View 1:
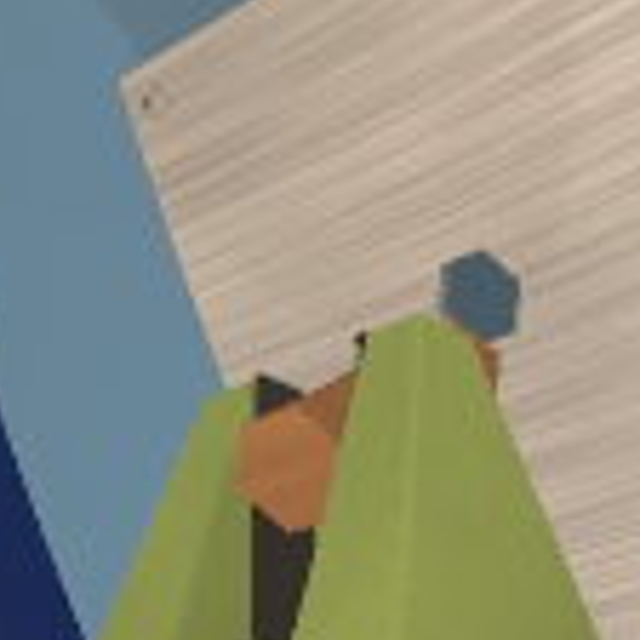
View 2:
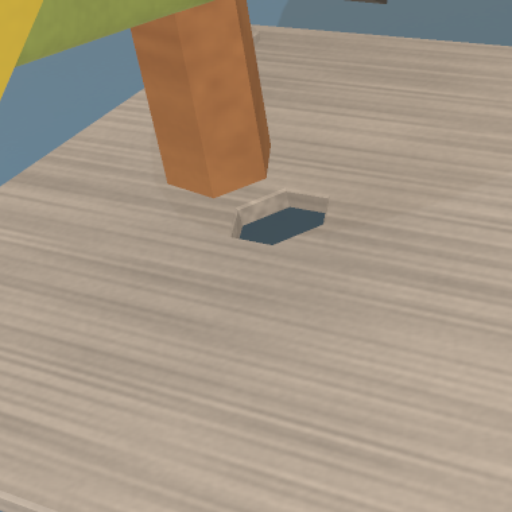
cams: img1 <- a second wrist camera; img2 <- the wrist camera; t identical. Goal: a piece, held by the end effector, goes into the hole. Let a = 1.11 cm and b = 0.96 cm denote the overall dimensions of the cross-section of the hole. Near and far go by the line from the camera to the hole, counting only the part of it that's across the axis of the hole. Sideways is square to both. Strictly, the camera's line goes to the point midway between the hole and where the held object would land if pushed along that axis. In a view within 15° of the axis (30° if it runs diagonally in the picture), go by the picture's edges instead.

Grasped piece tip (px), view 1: [453, 372]
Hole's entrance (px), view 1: [476, 298]
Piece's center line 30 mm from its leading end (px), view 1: [314, 458]
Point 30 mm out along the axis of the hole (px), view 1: [303, 359]
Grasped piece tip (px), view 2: [219, 164]
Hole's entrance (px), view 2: [279, 215]
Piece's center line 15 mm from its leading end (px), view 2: [190, 22]
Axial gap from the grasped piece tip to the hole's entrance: 9.3 mm
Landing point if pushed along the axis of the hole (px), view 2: [243, 246]
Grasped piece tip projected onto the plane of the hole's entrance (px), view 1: [498, 351]
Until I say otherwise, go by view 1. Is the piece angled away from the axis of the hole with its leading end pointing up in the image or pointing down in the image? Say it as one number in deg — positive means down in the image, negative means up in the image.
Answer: -4
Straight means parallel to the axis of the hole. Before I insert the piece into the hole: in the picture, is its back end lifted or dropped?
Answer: Dropped
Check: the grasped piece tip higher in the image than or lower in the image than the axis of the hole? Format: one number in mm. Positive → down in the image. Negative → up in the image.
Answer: 6.2
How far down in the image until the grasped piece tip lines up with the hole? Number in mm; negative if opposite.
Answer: -6.2
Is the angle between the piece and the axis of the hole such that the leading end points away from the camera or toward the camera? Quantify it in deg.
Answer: Away, 9°
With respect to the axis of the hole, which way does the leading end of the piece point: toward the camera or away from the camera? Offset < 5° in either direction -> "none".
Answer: Away
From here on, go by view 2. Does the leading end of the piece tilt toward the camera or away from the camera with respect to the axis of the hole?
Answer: Away
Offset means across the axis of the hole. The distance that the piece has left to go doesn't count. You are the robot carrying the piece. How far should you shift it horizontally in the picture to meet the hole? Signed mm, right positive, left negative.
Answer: +4.3 mm
